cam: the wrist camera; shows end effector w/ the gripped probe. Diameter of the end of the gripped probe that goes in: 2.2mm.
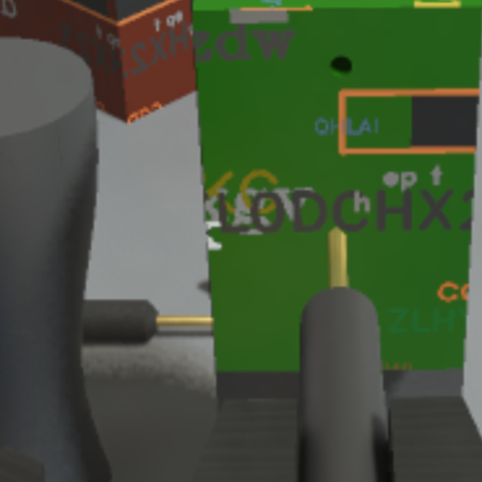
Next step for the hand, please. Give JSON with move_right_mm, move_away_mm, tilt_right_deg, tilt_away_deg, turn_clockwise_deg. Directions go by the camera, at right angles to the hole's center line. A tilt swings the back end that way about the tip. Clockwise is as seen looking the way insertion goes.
{"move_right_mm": 0.9, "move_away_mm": -8.2, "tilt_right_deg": -1, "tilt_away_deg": 10, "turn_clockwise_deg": 0}
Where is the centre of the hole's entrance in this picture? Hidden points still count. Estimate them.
[341, 66]
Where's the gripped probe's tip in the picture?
[335, 228]
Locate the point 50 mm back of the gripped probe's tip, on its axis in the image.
[342, 427]
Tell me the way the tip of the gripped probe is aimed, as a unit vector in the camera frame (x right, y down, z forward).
[0.01, -0.51, 0.86]
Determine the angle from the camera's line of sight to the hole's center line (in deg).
27°
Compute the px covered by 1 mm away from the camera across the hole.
7.0
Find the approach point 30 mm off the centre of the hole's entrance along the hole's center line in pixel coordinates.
[343, 187]
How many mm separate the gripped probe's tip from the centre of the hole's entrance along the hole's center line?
25.8 mm
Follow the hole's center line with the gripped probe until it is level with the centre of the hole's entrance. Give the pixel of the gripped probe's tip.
[334, 122]
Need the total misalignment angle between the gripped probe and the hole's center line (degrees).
10°
